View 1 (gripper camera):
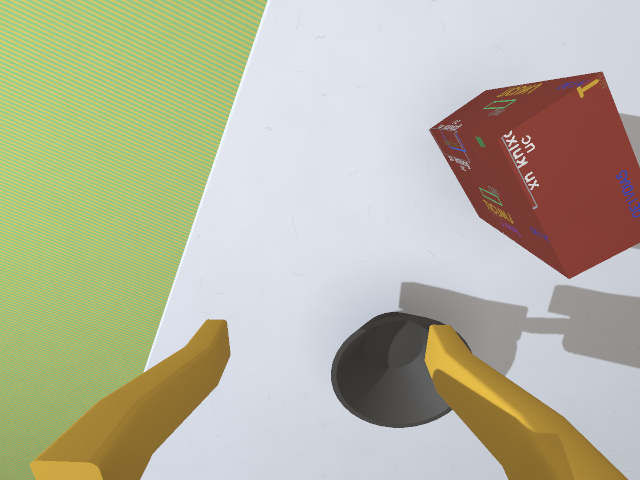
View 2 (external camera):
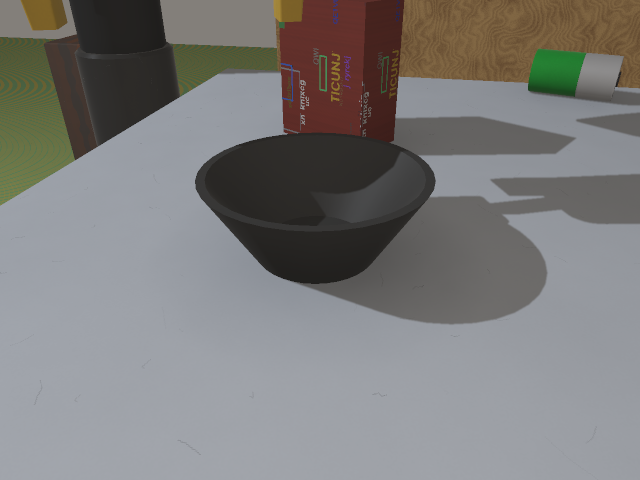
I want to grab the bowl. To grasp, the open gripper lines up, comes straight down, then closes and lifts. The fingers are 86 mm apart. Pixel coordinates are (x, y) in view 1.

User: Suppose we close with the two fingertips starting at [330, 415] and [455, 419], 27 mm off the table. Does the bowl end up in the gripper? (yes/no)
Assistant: no
